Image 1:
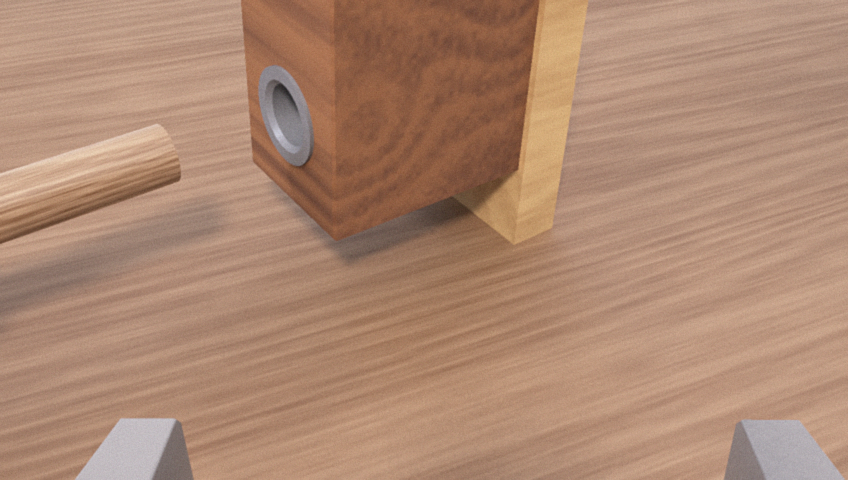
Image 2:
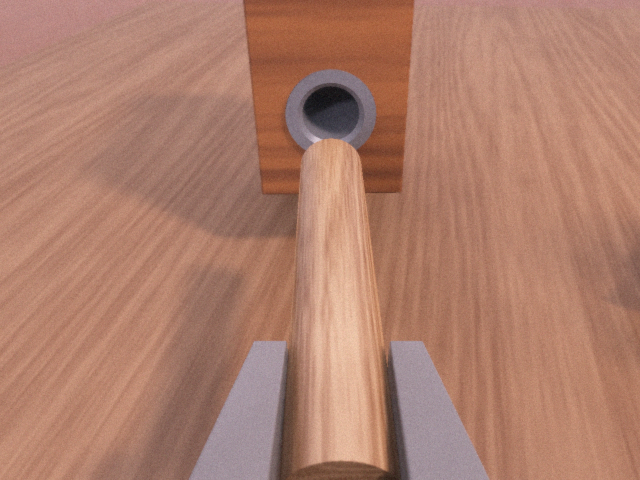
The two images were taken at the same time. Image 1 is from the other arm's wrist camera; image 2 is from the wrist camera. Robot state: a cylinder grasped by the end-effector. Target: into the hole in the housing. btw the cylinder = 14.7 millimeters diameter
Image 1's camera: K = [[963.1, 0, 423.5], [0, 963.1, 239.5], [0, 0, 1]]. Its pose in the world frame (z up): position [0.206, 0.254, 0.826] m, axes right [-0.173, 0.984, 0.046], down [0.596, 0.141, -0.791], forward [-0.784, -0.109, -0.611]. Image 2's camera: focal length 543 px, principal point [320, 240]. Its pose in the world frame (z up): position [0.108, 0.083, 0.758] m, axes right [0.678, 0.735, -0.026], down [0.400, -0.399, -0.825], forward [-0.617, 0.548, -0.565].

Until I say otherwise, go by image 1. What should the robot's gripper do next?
It's lined up and straight, so push it straight in.
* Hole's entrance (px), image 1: [283, 116]
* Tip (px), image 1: [166, 153]
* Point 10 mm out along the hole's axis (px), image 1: [249, 127]
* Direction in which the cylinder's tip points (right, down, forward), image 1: [0.80, -0.35, 0.49]
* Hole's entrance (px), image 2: [330, 116]
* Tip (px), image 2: [330, 166]
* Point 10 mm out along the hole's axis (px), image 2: [330, 129]
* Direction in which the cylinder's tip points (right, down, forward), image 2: [0.00, -0.58, 0.82]
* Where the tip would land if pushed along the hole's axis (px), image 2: [331, 116]
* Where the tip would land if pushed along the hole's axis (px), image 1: [283, 117]
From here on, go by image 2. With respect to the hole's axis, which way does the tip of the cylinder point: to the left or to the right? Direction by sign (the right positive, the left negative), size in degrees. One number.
-1
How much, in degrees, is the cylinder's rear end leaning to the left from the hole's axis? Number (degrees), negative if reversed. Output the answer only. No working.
-1
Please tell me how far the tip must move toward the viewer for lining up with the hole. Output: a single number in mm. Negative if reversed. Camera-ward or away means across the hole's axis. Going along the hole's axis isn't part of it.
+0.1
